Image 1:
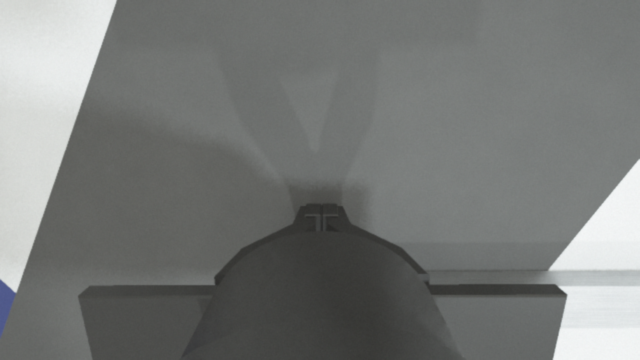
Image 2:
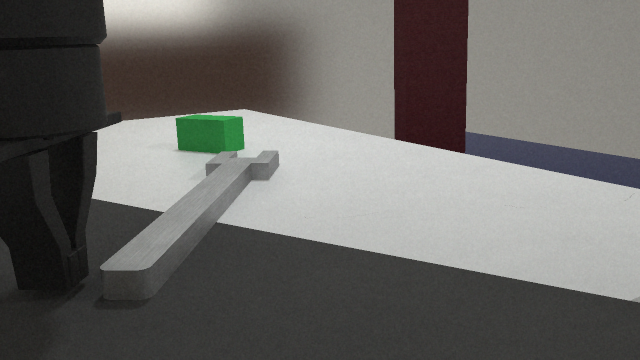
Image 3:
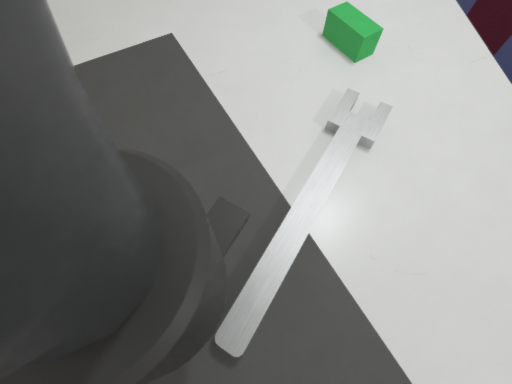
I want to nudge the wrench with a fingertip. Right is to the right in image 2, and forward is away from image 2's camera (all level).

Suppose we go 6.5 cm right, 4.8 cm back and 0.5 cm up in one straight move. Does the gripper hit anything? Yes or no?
Yes
